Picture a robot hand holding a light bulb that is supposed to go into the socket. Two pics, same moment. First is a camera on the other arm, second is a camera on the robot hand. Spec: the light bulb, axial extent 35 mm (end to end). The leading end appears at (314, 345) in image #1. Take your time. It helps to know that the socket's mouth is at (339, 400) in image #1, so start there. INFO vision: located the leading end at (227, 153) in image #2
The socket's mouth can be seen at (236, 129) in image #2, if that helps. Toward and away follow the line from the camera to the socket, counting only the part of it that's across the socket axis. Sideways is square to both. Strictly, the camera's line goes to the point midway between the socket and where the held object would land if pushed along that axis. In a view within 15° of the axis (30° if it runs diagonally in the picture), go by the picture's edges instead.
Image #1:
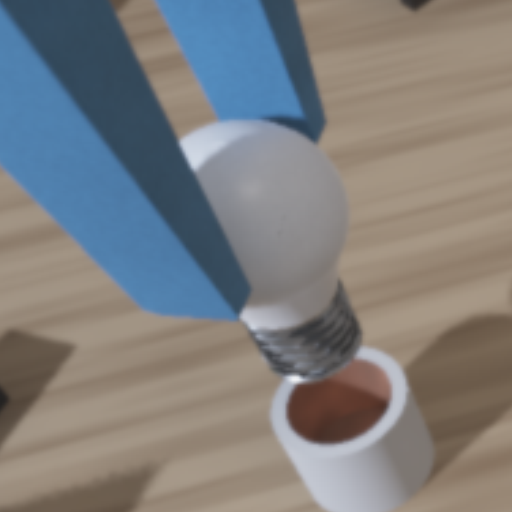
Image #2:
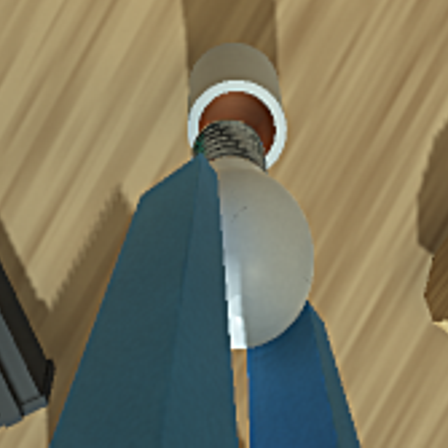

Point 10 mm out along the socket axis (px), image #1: (316, 355)
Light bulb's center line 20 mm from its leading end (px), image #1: (263, 244)
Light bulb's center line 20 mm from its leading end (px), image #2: (234, 230)
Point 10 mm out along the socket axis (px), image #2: (239, 161)
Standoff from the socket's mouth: 9.4 mm
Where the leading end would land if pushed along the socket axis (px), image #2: (225, 124)
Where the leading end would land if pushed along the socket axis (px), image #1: (336, 387)

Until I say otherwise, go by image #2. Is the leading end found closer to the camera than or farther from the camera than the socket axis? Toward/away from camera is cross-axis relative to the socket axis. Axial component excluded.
Closer
